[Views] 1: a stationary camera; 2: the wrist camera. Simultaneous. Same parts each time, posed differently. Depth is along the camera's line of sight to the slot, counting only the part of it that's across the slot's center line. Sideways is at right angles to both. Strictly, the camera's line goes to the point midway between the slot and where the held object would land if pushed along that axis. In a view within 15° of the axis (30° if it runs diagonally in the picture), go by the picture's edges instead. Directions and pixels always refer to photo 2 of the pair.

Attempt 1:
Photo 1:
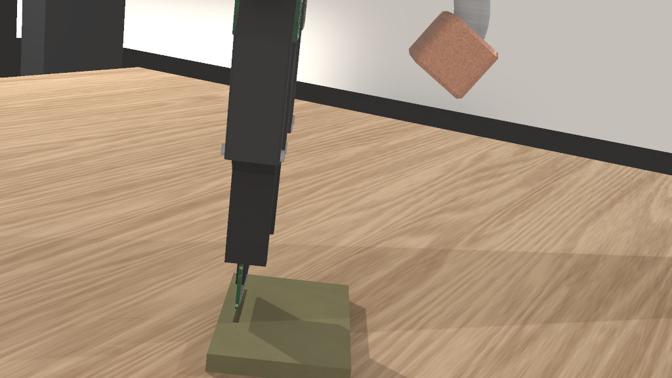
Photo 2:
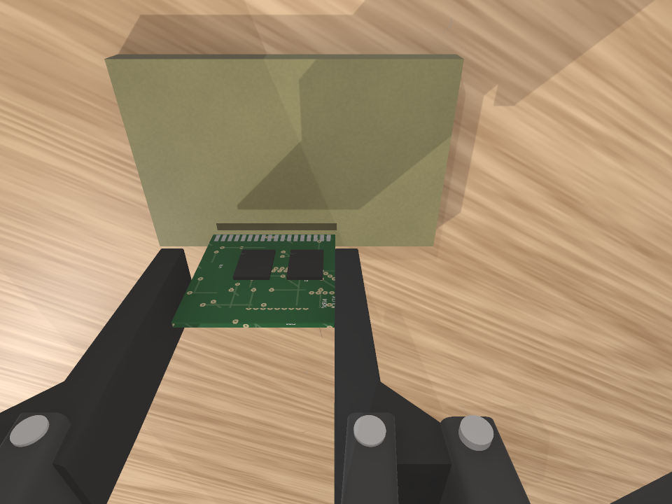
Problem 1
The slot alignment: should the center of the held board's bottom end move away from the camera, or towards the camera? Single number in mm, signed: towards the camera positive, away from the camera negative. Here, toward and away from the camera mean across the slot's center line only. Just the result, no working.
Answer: 0.0
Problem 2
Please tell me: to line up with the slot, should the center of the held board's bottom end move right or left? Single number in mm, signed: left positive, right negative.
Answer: 0.0
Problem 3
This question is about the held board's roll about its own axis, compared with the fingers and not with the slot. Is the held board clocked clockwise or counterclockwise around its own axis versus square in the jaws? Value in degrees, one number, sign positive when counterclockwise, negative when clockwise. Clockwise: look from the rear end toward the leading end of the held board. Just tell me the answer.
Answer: 0.0
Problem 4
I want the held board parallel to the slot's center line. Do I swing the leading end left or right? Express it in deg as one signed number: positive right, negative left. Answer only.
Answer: 0.0
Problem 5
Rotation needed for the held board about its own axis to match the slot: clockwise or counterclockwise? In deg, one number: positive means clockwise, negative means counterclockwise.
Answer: 0.0
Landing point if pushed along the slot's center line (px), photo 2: (276, 226)

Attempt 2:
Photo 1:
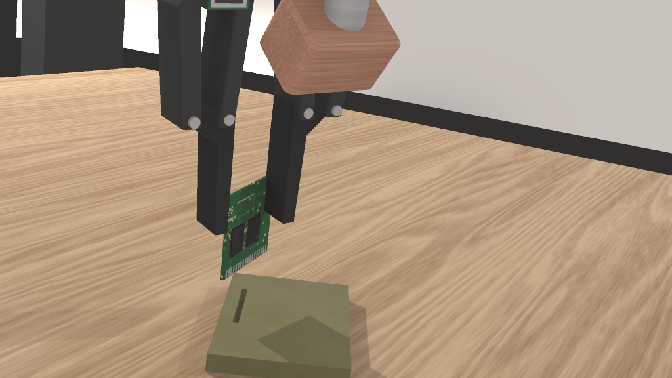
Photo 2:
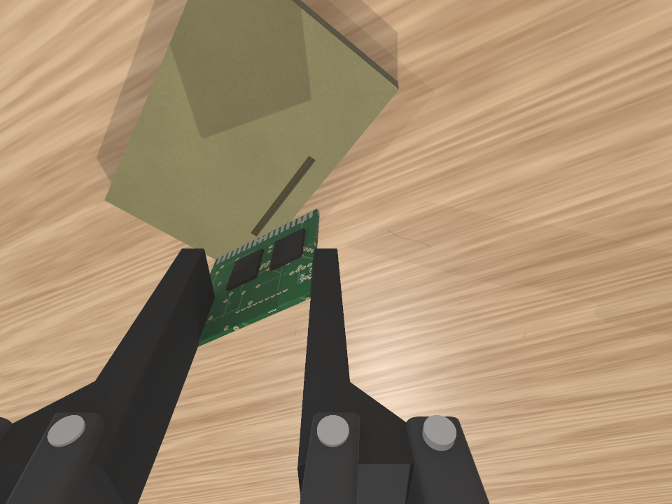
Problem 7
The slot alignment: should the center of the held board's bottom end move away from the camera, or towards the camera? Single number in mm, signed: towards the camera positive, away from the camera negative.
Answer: 2.8
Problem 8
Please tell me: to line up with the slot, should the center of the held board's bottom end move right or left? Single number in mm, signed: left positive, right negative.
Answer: -0.8
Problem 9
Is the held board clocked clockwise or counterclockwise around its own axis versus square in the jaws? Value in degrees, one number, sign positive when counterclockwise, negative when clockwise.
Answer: 29.1
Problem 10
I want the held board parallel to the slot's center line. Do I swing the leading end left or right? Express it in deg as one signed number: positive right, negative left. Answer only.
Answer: 1.7
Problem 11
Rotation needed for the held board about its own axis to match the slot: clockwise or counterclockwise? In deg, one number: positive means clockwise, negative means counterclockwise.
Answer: -24.6
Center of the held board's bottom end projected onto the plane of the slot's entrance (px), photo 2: (276, 204)

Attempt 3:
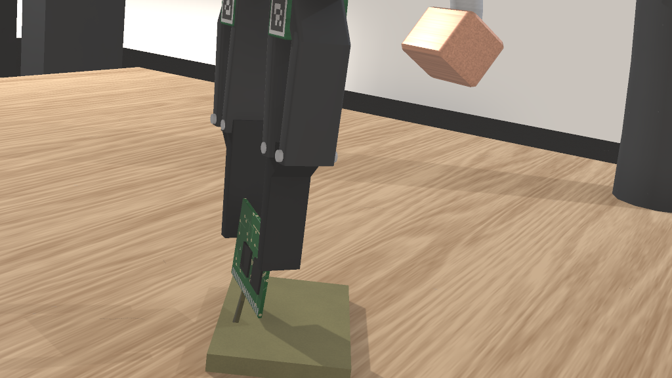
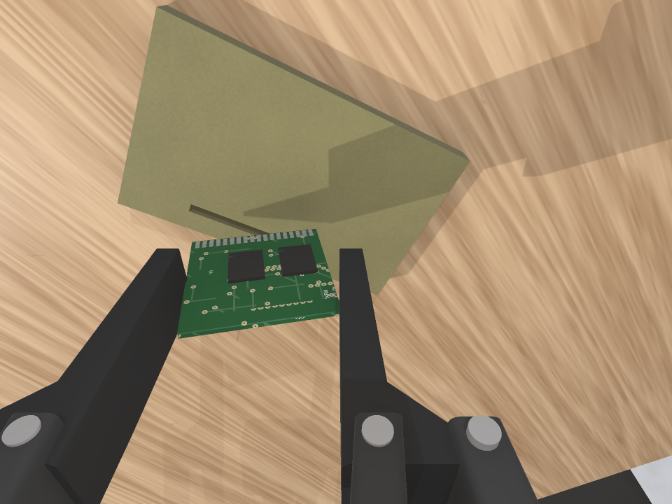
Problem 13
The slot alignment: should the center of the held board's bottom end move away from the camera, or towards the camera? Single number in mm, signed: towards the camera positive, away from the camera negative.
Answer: -1.9
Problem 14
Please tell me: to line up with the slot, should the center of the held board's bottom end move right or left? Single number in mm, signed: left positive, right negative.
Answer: 2.4
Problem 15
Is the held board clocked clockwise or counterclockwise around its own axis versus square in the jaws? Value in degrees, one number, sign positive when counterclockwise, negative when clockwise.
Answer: 0.0
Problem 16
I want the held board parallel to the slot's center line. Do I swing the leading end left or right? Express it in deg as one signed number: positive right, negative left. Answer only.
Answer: 9.2
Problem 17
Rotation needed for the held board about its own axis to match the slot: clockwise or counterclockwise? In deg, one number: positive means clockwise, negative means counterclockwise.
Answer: 25.6
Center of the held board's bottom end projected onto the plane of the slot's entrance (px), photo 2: (258, 226)
